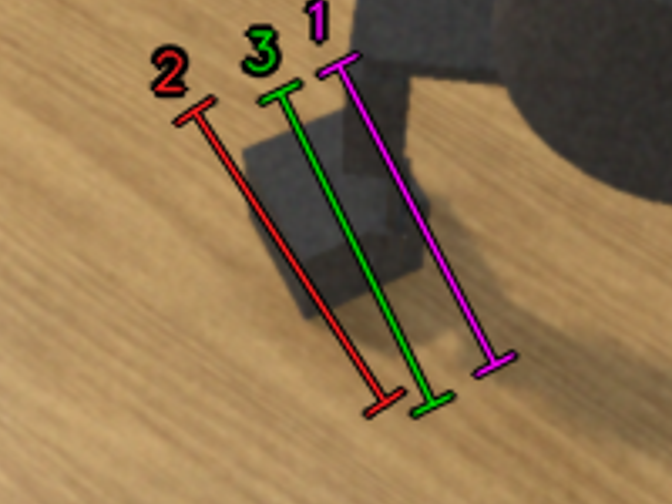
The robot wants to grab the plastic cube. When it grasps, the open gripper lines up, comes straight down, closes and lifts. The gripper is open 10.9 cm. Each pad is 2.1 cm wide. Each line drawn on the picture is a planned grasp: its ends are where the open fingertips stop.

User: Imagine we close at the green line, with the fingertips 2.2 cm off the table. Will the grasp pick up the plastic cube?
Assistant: Yes.
